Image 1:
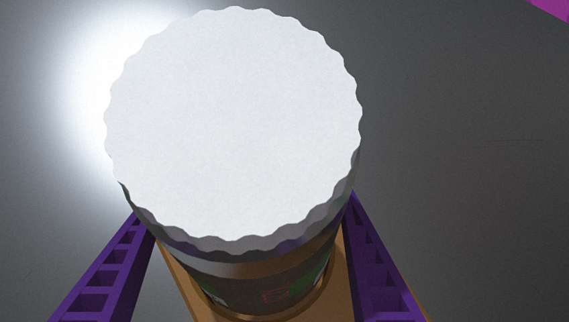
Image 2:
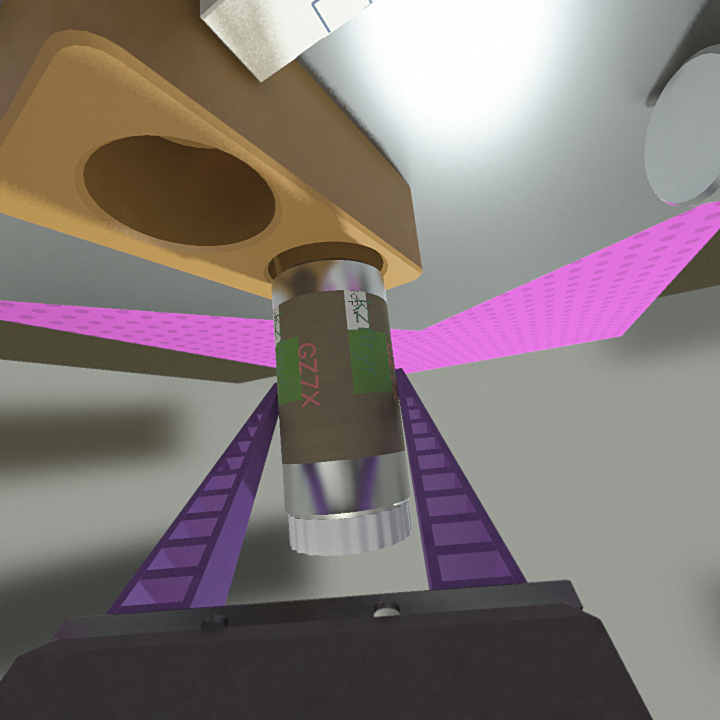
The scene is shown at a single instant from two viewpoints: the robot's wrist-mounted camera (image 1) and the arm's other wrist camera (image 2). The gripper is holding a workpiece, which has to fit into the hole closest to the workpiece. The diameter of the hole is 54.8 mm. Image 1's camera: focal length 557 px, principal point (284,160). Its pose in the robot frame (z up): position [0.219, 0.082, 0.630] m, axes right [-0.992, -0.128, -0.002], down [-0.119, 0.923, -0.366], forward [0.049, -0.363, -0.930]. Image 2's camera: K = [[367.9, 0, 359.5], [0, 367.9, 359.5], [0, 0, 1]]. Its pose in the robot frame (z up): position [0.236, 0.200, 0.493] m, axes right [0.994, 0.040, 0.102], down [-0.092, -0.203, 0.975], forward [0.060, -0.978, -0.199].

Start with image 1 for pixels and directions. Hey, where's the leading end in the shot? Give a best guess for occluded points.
(259,245)
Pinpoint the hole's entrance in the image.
(260,248)
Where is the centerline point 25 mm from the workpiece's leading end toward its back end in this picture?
(255,228)
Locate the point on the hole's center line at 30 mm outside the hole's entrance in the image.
(256,228)
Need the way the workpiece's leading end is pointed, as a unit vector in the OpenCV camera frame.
[0.00, 0.37, 0.93]
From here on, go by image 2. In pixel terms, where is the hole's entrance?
(326,273)
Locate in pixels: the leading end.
(328,282)
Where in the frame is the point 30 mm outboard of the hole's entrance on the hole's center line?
(332,333)
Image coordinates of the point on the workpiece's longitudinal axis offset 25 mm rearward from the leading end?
(332,332)
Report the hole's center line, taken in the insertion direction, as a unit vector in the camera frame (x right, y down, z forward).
[-0.10, -0.97, 0.20]
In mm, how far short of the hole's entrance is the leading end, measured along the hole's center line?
4.5 mm
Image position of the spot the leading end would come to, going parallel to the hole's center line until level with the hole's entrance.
(327,273)
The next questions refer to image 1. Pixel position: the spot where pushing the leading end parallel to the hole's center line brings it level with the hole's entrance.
(259,247)
